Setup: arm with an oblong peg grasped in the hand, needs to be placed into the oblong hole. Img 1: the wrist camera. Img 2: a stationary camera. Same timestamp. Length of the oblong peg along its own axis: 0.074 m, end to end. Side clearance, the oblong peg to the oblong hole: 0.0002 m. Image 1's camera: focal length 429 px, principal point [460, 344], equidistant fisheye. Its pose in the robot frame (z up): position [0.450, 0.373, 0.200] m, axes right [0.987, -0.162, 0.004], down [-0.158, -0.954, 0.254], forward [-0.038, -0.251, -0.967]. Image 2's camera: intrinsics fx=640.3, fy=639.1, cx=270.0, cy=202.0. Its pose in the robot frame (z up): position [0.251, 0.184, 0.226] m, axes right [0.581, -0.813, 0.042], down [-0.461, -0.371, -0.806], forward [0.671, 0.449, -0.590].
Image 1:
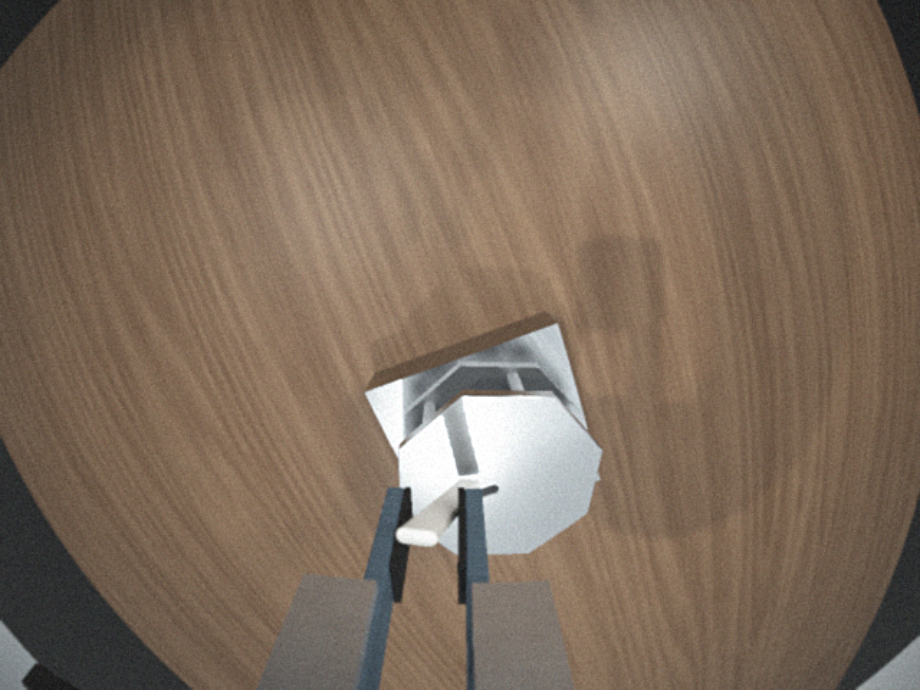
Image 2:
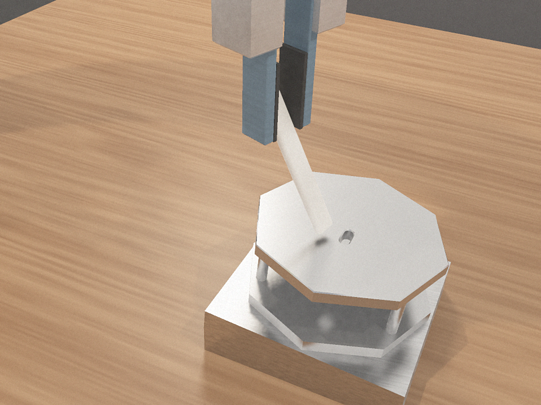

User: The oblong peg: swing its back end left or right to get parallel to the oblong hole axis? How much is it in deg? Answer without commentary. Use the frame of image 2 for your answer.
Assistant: Right, 29°

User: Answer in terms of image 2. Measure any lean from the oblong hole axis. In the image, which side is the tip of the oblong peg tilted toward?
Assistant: Right

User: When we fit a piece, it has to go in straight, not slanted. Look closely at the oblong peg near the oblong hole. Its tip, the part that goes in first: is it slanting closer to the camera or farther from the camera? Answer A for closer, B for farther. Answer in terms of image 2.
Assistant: A

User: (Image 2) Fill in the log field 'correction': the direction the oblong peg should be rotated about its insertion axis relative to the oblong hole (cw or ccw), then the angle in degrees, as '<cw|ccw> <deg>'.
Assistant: ccw 20

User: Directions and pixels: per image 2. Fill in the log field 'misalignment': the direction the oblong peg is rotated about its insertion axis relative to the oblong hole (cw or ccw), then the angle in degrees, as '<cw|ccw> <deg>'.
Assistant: cw 20

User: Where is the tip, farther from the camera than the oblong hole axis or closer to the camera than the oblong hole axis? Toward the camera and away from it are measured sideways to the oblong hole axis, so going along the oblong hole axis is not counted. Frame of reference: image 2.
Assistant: Closer
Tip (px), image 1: [469, 483]
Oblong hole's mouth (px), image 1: [486, 491]
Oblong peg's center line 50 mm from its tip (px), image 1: [440, 513]
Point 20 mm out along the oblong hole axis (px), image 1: [491, 525]
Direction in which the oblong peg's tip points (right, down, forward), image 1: [0.18, 0.15, 0.97]
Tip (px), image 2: [324, 228]
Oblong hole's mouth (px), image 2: [346, 236]
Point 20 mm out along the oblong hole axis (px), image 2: [355, 199]
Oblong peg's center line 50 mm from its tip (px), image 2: [281, 123]
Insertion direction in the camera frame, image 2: [-0.11, 0.78, 0.61]
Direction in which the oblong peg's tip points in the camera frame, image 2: [0.37, 0.83, 0.42]
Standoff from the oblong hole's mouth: 3.5 mm
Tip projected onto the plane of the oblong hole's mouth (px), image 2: [322, 234]
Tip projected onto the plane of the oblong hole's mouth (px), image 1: [468, 478]

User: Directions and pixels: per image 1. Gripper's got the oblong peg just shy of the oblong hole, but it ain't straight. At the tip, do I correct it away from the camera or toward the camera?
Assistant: Toward

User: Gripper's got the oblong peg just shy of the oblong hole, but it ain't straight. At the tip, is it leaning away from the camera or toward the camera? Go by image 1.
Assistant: Away

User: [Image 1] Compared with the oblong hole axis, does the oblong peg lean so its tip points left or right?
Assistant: Right

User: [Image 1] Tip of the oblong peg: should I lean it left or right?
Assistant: Left.
